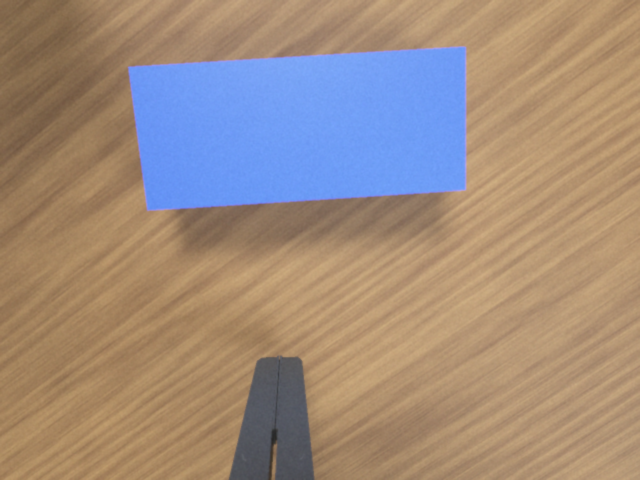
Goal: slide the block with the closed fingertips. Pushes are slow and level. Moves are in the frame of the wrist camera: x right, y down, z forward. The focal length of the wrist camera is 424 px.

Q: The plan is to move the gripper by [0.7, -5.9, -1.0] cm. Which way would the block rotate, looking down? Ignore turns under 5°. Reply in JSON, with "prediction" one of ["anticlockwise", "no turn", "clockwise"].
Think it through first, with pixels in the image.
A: The push goes from [280, 363] to [304, 156].
In the image, it goes mostly up.
The center of mass is at [303, 133].
The push's line passes through the center of mass.
Pushing up, through the center of mass, slides it with almost no turn.
Answer: {"prediction": "no turn"}

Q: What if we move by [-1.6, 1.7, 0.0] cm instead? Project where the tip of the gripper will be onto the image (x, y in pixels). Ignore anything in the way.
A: [224, 421]

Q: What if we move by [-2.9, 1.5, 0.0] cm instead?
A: [179, 413]
